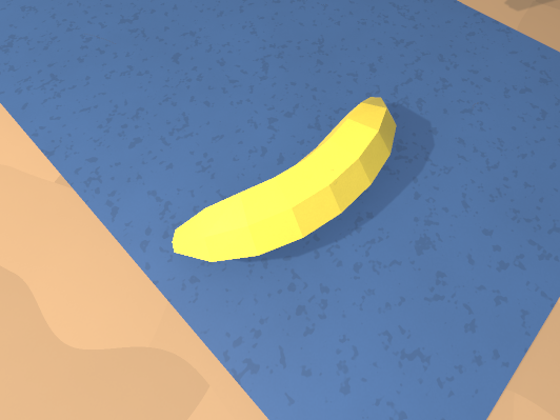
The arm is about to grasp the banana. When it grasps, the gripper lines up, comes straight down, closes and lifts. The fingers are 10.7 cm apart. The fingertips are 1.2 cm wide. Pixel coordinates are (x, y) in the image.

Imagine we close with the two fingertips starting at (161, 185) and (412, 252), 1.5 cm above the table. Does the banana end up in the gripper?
No.
